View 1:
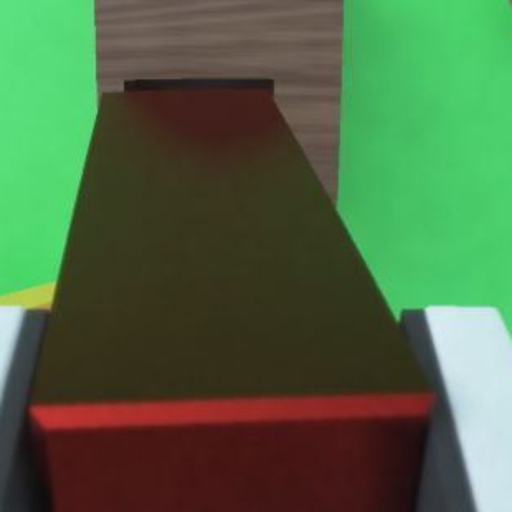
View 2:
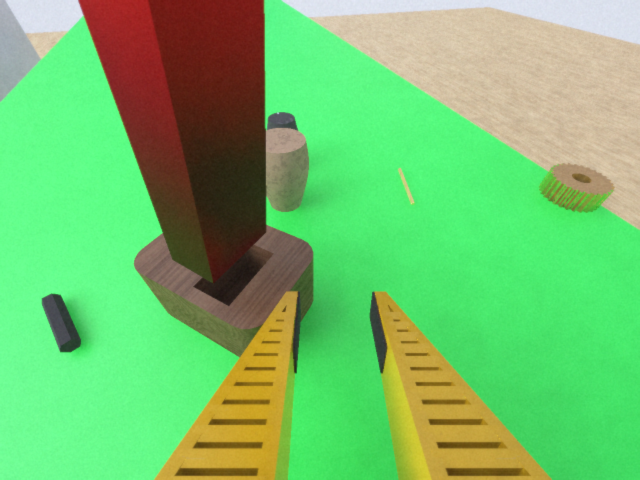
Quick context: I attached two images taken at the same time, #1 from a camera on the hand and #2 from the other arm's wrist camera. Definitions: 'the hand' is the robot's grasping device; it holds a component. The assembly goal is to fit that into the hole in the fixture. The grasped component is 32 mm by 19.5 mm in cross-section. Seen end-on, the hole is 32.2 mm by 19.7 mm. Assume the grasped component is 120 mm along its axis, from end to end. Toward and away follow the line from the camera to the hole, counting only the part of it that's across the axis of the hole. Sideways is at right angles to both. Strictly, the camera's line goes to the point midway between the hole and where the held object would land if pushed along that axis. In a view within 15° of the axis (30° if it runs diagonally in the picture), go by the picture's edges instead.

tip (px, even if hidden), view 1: [185, 136]
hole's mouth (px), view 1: [199, 123]
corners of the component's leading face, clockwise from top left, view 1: [108, 96], [260, 93], [258, 175], [112, 179]
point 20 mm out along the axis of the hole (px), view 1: [196, 138]
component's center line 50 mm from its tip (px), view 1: [196, 219]
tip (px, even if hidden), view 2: [223, 247]
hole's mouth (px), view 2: [235, 269]
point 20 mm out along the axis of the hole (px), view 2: [225, 238]
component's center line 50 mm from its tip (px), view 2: [203, 126]
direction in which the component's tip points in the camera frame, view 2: [-0.12, 0.70, 0.71]
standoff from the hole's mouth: 17 mm
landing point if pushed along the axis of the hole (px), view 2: [232, 272]
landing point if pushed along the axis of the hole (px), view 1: [188, 123]

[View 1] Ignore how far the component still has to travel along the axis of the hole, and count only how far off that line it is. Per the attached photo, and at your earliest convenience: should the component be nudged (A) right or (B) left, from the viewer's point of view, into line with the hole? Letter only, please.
A

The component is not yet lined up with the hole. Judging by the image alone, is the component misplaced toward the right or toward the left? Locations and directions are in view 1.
Toward the left

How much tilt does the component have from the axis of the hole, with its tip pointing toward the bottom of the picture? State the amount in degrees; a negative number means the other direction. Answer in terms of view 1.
-5

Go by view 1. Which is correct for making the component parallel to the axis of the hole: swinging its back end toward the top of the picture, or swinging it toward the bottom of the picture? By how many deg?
up, 5°

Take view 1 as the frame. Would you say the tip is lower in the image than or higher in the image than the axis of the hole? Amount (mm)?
0 mm

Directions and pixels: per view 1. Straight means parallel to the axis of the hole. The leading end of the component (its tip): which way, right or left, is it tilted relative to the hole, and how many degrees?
Left, 4°

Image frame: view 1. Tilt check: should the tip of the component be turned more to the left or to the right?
right

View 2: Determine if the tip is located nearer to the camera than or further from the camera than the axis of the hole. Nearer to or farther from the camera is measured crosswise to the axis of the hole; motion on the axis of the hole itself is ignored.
nearer

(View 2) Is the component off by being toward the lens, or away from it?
Toward the lens, 1 mm.
